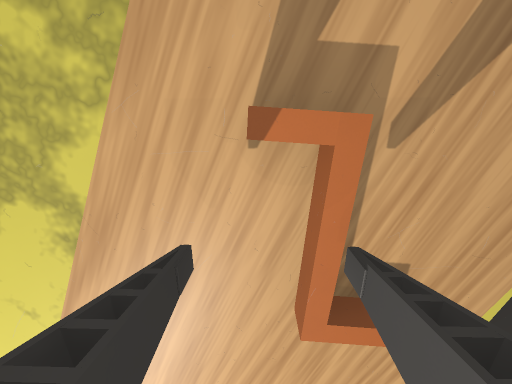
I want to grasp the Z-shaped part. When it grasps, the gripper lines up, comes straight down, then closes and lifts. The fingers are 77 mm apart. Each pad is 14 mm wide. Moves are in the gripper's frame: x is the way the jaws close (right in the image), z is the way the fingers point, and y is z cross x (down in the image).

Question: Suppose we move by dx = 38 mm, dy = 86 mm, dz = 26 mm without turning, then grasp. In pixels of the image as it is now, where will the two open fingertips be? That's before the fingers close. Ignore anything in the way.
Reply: [264, 335] and [367, 337]

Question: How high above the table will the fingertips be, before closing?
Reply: 17 mm

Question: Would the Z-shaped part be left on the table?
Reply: Yes.

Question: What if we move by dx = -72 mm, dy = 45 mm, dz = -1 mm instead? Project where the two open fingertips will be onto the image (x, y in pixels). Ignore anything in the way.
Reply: [76, 322] and [208, 325]

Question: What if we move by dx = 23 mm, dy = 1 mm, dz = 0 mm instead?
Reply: [236, 259] and [390, 261]

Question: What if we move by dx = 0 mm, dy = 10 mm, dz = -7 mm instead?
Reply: [190, 282] and [348, 285]

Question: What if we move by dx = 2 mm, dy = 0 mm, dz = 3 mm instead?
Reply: [198, 254] and [347, 256]
